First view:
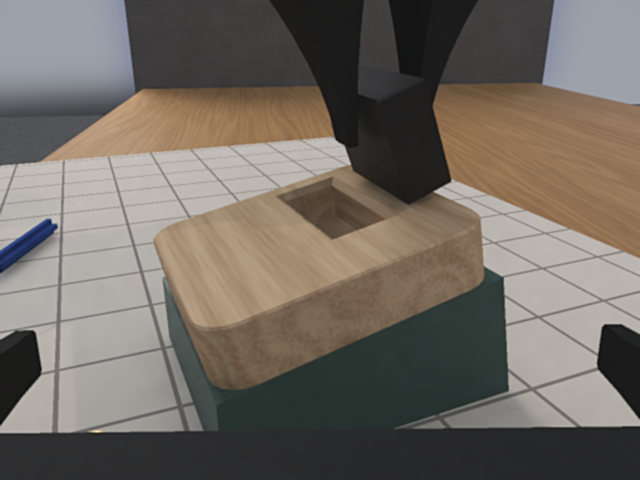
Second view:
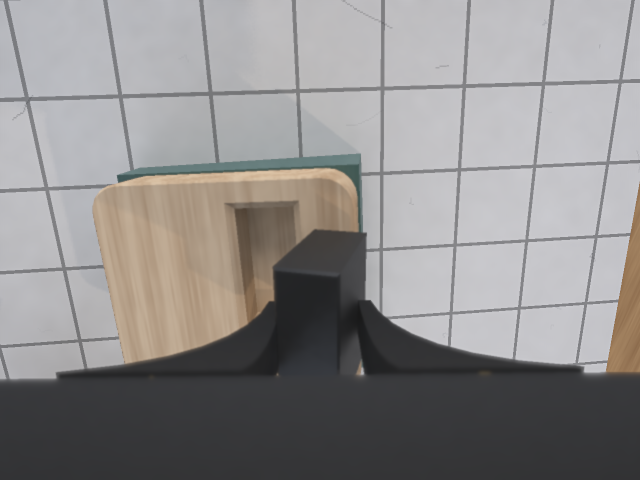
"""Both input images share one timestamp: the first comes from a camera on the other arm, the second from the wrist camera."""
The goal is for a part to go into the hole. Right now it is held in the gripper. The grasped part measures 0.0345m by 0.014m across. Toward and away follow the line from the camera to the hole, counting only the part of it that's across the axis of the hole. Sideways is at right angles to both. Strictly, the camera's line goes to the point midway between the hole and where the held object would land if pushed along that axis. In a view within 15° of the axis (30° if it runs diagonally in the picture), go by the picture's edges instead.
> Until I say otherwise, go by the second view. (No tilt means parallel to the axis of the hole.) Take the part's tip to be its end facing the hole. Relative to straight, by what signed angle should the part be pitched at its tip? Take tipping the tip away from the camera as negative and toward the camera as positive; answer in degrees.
-4°

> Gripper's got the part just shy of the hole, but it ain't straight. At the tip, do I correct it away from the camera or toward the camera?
Away

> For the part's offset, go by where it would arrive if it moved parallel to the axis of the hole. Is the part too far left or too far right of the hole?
right

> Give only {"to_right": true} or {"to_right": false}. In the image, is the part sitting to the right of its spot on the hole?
{"to_right": true}

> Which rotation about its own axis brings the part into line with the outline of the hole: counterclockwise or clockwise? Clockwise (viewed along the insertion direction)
Counterclockwise

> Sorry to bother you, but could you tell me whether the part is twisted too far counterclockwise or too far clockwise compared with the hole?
Clockwise

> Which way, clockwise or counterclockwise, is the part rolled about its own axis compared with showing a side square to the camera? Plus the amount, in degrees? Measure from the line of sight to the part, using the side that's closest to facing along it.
Counterclockwise, 27 degrees

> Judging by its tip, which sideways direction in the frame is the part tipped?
Right

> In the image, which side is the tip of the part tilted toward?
Right
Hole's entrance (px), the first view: (331, 204)
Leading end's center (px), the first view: (398, 177)
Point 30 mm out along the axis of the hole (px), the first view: (312, 102)
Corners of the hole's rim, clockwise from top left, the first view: (282, 195), (330, 179), (389, 214), (333, 235)
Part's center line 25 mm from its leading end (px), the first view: (374, 97)
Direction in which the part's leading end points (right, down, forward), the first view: [0.33, 0.81, 0.49]
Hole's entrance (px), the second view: (268, 273)
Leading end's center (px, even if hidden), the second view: (340, 290)
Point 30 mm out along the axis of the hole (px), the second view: (235, 324)
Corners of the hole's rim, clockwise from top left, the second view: (231, 210), (292, 208), (301, 332), (246, 332)
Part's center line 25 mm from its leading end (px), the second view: (313, 336)
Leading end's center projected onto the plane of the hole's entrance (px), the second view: (341, 286)
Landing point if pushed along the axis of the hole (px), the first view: (400, 186)

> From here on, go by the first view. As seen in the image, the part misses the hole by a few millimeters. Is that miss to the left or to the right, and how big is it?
To the right, 20 mm

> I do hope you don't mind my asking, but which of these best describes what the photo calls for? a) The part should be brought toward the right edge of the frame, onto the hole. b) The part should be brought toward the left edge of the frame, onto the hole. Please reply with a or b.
b

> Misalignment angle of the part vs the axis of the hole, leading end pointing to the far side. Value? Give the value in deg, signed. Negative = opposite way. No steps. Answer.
+4

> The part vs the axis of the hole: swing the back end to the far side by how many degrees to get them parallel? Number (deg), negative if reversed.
+4
